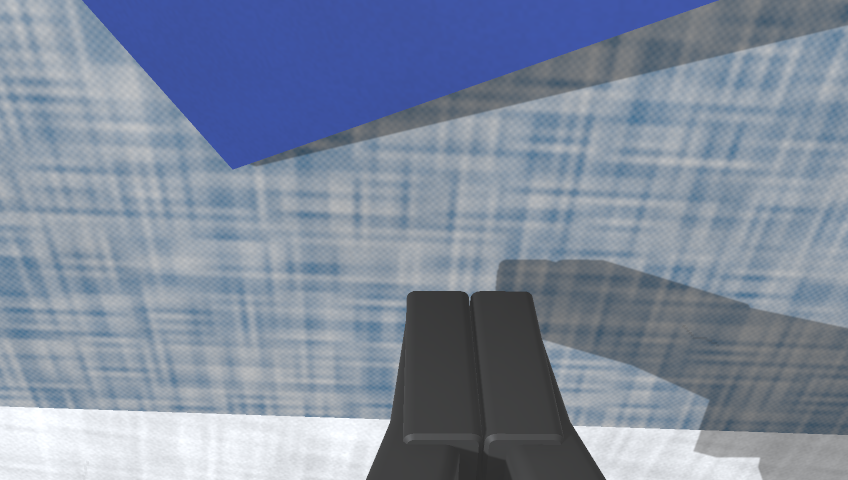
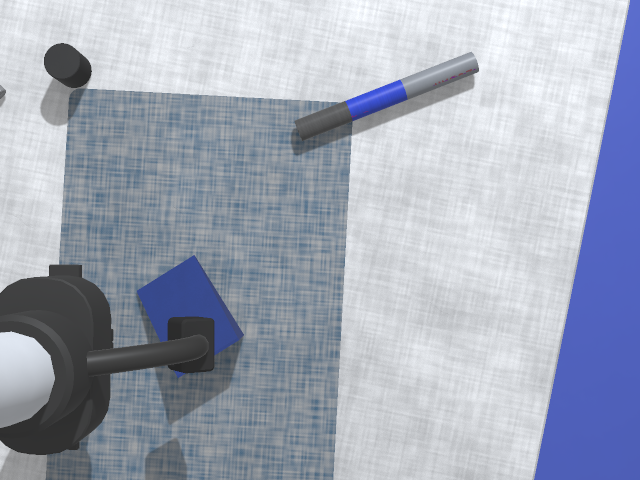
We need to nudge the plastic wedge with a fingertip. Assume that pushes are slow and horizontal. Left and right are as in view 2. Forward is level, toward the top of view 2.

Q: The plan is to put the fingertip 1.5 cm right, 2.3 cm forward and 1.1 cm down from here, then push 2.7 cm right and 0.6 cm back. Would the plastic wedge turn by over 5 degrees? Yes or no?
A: Yes
